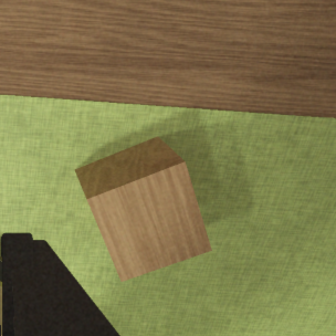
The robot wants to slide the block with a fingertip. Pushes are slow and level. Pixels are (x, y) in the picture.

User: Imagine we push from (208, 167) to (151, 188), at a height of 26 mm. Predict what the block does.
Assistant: It slides, and turns counterclockwise by about 25° (seen from above).

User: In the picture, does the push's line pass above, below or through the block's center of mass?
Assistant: Above it
